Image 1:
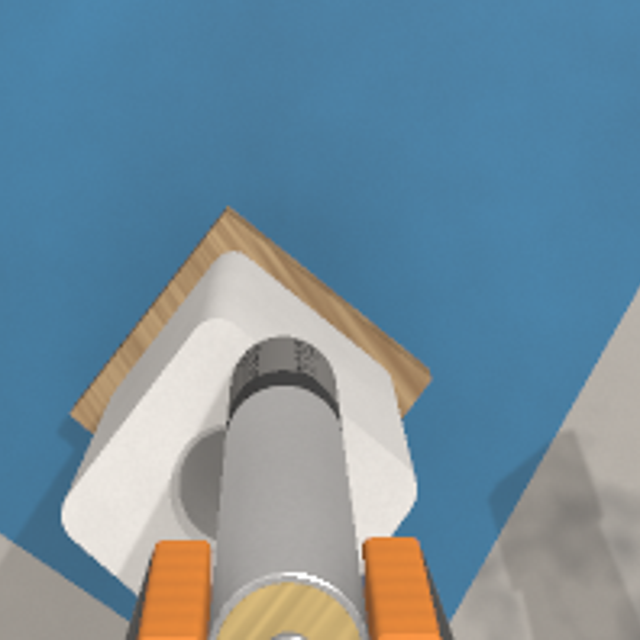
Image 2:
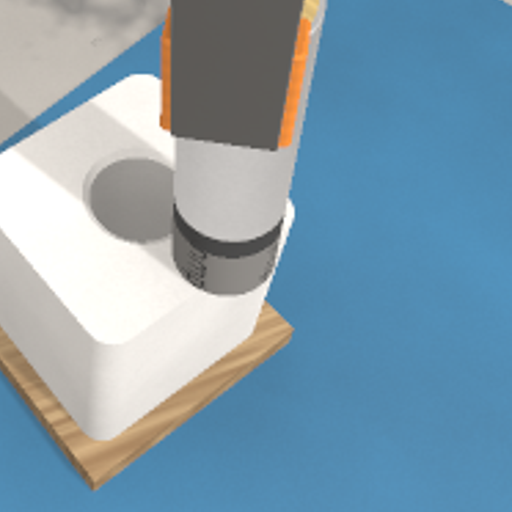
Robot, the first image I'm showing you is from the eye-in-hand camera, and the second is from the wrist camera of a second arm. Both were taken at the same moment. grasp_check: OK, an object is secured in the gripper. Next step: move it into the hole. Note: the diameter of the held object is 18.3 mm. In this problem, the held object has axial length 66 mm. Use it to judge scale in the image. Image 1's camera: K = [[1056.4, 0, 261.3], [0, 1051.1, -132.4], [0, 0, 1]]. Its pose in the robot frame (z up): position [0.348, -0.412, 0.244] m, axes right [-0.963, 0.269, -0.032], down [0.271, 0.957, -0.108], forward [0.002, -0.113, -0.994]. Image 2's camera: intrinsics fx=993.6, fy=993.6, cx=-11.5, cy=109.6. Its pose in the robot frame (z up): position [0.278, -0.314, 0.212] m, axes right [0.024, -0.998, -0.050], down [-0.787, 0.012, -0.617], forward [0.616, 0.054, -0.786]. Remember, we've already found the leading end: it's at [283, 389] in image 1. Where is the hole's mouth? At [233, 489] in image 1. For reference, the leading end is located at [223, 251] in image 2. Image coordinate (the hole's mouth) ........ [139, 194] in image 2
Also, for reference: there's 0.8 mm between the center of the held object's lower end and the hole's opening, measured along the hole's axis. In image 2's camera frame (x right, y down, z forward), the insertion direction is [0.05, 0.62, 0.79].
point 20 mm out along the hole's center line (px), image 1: [225, 552]
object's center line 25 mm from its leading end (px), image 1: [285, 466]
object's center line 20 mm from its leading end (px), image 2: [230, 190]
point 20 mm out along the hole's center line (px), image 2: [147, 130]
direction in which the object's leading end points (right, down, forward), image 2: [0.13, 0.61, 0.78]
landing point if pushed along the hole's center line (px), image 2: [222, 253]
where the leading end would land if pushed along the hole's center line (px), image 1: [283, 387]
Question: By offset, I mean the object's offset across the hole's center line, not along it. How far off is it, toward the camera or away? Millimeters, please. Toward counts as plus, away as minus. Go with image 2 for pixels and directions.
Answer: +9.0 mm
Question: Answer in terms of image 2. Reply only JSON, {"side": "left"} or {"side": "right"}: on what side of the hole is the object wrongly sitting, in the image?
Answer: {"side": "right"}
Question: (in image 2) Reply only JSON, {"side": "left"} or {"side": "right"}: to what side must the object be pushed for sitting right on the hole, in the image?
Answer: {"side": "left"}
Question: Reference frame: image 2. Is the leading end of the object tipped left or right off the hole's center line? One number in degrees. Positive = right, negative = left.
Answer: 4
